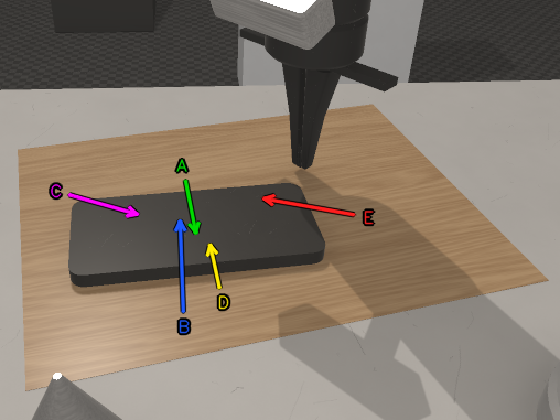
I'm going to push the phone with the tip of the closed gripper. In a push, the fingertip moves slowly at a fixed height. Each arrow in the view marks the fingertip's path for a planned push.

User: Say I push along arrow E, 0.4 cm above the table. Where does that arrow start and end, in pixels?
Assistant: From (353, 214) to (264, 198)

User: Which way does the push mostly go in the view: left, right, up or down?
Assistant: left

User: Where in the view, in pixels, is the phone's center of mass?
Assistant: (194, 230)

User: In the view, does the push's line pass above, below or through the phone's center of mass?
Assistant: Above it

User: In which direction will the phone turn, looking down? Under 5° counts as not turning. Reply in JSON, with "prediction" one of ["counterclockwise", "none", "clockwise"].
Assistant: {"prediction": "counterclockwise"}
